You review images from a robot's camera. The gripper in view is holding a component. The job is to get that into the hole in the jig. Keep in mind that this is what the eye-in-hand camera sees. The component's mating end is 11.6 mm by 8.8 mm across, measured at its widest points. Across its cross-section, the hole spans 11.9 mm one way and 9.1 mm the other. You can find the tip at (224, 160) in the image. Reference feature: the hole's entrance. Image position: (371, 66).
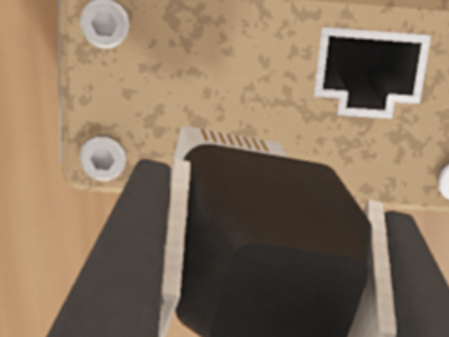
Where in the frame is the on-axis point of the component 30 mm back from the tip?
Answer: (282, 288)

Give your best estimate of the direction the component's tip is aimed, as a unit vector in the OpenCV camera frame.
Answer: [-0.21, -0.47, 0.85]

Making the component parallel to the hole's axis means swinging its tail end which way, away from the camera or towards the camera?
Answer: Towards

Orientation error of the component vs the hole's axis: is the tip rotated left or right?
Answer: Left

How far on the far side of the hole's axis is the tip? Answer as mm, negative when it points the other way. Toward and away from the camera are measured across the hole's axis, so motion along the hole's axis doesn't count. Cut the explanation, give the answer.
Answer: +0.5

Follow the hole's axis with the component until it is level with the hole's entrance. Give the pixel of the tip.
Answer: (221, 125)

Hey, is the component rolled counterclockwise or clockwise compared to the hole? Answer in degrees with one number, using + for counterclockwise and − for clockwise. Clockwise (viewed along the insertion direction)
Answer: -10

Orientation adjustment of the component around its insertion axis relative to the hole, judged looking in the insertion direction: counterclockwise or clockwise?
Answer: counterclockwise

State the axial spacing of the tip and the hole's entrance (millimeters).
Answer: 13.0 mm

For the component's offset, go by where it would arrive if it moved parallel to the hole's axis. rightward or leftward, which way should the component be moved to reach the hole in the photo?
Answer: rightward

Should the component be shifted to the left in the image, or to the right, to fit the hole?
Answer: It should be shifted to the right.
